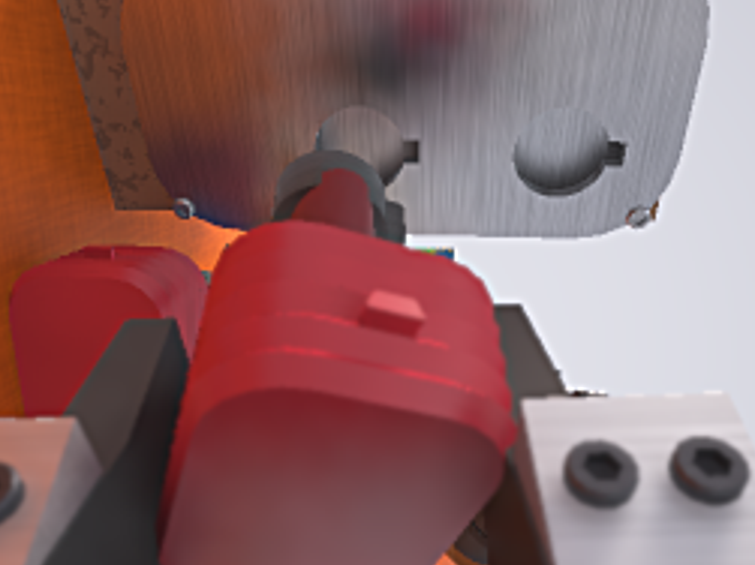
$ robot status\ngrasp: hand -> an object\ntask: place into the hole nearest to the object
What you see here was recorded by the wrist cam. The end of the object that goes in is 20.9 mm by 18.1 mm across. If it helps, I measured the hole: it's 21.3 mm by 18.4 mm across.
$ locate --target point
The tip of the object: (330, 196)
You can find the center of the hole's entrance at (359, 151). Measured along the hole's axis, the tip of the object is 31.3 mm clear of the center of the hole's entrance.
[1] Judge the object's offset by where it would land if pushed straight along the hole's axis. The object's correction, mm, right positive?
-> 2.4 mm

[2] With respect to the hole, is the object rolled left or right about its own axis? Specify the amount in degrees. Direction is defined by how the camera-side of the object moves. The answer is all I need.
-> Right, 21.2 deg

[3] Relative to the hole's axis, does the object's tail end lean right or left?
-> Right

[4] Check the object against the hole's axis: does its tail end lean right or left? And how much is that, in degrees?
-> Right, 9.4 deg

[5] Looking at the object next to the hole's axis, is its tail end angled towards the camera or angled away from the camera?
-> Away

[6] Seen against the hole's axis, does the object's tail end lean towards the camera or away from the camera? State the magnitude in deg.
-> Away, 4.8 deg

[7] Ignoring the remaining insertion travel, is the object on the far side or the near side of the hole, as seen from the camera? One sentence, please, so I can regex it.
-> It is on the near side.
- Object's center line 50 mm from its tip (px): (319, 438)
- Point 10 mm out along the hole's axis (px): (353, 172)
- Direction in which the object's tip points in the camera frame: [-0.01, -0.72, 0.70]
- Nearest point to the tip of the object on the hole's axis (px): (336, 225)
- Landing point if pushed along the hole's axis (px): (355, 125)
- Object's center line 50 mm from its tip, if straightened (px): (258, 397)
